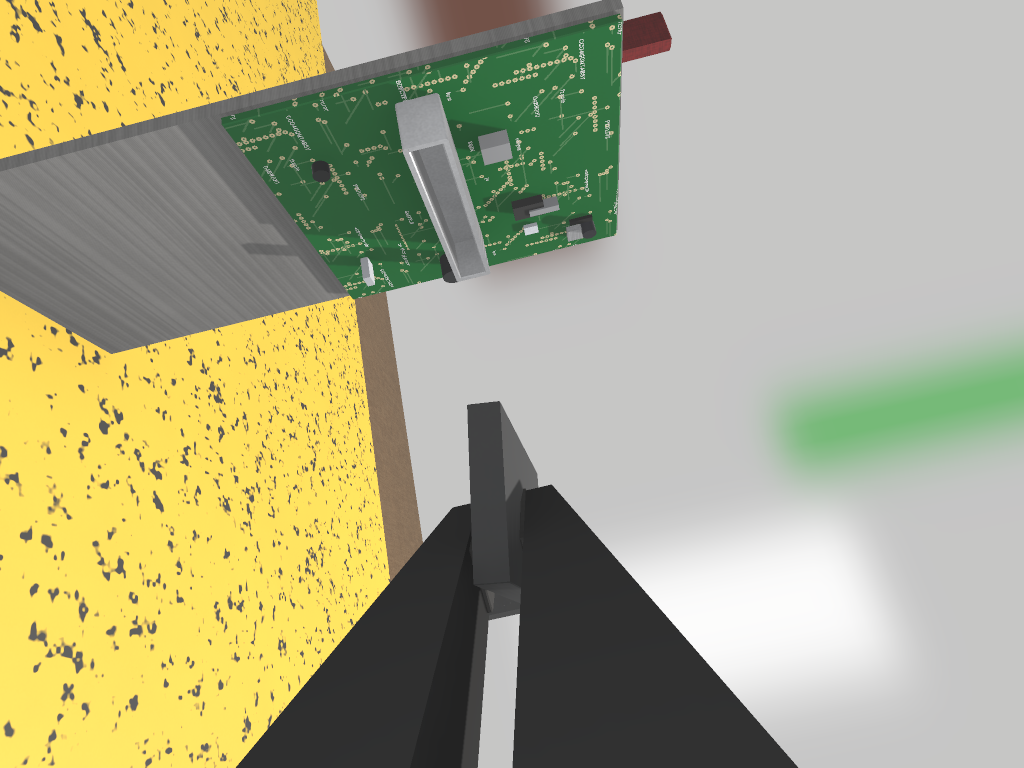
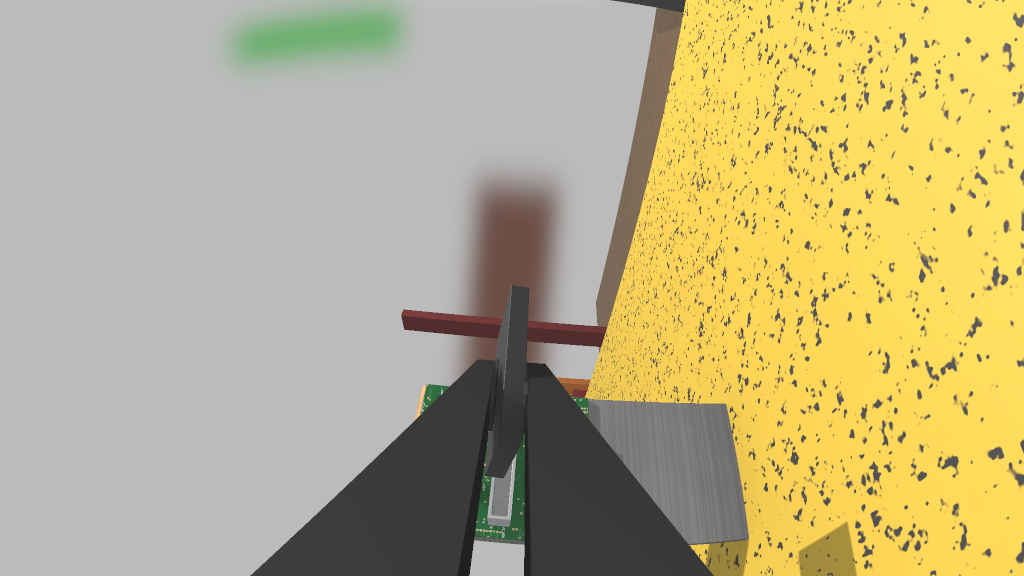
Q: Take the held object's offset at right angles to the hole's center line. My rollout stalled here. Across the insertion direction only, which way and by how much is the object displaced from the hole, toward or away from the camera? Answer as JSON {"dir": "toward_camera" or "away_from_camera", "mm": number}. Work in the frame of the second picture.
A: {"dir": "toward_camera", "mm": 5.7}
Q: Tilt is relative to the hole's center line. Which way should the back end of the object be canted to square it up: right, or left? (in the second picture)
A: It should be canted left.
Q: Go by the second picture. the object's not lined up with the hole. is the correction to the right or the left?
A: to the right
